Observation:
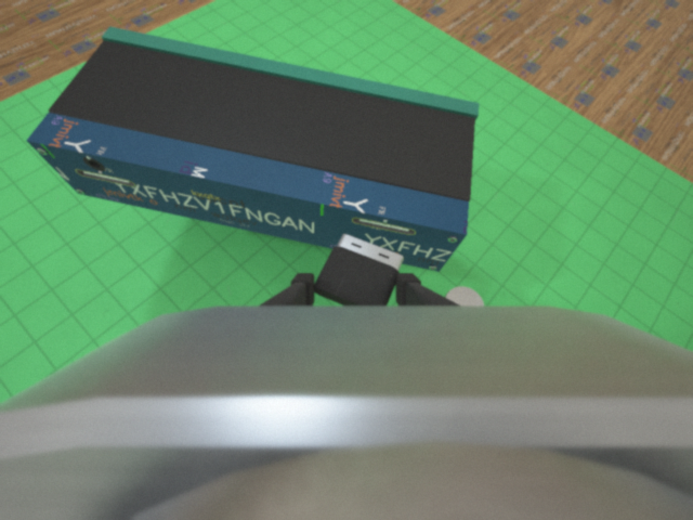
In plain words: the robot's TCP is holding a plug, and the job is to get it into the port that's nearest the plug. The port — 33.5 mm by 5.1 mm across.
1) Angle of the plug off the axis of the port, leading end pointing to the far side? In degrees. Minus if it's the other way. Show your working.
If it were straight, the plug would be seen about 61° from end-on
It's seen about 61° from end-on
Its tail end leans 61 - 61 = 0°
Final answer: 0

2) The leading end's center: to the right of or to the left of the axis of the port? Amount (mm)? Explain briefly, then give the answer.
Leading end at (372, 246), port at (383, 226)
Gap along the axis ≈ 14.7 mm
Pushed straight in, it lands at (377, 222)
Its miss has a component of 6.9 px left
Scale that way ≈ 1.91 px/mm
Offset = 6.9 / 1.91 = 3.6 mm
Final answer: left, 3.6 mm

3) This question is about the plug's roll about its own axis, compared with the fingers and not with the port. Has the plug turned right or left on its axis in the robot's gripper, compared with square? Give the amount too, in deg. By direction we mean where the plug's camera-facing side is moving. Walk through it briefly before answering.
Across its leading end, its midline runs from (343, 235) to (403, 258)
Square in the fingers, that would run from (343, 235) to (403, 257)
So it's rolled about 0°
Final answer: 0°

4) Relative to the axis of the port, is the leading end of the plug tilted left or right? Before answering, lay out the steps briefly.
Leading end at (372, 246)
30 mm back along its center line: (349, 297)
If it were straight, that would be at (362, 301)
The difference has a component of 13.6 px left
At about 2.14 px/mm, that's 13.6 / 2.14 = 6.4 mm
Its tail end leans asin(6.4 / 30) = 12° that way, so its leading end points right
Final answer: right

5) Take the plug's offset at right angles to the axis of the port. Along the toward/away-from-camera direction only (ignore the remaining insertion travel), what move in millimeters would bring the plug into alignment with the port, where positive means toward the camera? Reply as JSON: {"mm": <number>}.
{"mm": -2.9}

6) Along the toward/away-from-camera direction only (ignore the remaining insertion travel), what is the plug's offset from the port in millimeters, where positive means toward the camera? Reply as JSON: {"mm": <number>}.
{"mm": 2.9}

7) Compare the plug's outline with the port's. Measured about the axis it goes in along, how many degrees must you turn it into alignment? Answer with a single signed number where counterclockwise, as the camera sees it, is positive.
-4 degrees

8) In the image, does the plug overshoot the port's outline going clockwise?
No.
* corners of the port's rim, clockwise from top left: (353, 217), (415, 230), (412, 235), (352, 222)
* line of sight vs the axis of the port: 58°
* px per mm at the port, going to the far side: 1.0
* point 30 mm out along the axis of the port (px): (374, 277)
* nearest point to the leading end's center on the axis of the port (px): (379, 250)
